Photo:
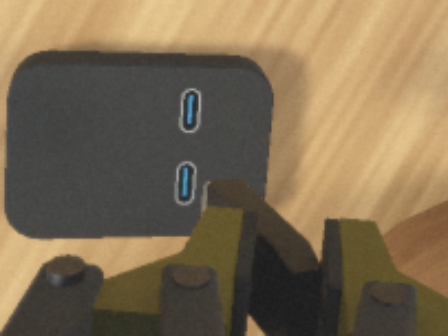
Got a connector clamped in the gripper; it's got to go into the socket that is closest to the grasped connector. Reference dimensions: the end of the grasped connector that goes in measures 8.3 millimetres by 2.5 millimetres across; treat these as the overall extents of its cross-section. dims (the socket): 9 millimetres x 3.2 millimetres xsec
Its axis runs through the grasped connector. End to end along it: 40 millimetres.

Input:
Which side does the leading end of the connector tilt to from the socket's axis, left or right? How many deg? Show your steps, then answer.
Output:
Leading end at (208, 203)
30 mm back along its center line: (276, 277)
If it were straight, that would be at (230, 293)
The difference has a component of 48.6 px right
At about 6.85 px/mm, that's 48.6 / 6.85 = 7.1 mm
Its rear end leans asin(7.1 / 30) = 14° that way, so its leading end points left
Answer: Left, 14°
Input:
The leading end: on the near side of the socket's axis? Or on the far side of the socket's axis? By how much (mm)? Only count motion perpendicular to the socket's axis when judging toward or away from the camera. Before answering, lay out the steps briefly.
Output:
Leading end at (208, 203), socket at (190, 110)
Gap along the axis ≈ 34.2 mm
Pushed straight in, it lands at (190, 133)
Its miss has a component of 21.3 px to the far side
Scale that way ≈ 4.38 px/mm
Offset = 21.3 / 4.38 = 4.9 mm
Answer: Far side, 4.9 mm
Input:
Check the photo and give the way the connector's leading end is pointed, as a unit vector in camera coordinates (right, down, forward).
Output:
[-0.44, -0.14, 0.88]
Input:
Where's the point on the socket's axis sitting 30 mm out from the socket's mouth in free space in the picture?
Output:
(205, 167)
